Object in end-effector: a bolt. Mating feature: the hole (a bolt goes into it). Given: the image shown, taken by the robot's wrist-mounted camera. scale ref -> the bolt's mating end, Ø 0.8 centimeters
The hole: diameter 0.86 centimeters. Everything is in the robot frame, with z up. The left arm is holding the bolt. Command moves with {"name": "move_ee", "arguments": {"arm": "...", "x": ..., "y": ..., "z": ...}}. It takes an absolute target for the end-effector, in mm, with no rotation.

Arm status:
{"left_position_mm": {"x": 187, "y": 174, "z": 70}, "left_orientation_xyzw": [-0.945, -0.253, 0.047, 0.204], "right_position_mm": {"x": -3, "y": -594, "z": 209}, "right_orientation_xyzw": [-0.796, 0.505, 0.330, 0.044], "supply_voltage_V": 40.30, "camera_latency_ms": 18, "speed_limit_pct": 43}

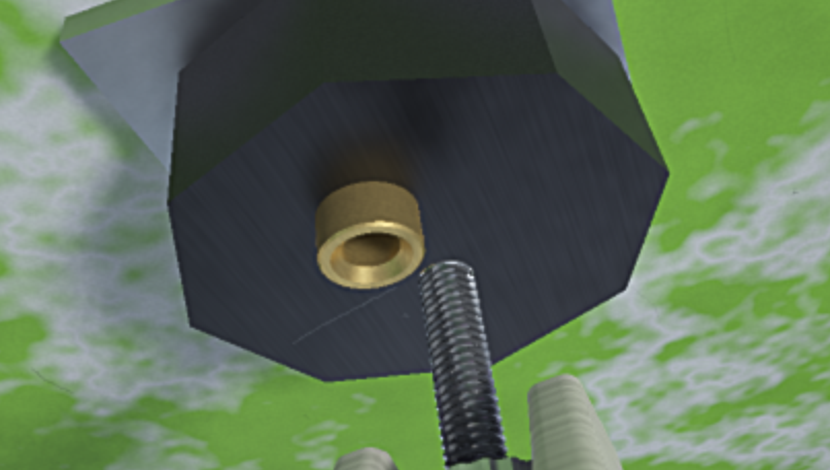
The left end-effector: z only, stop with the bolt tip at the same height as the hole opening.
{"name": "move_ee", "arguments": {"arm": "left", "x": 187, "y": 174, "z": 66}}
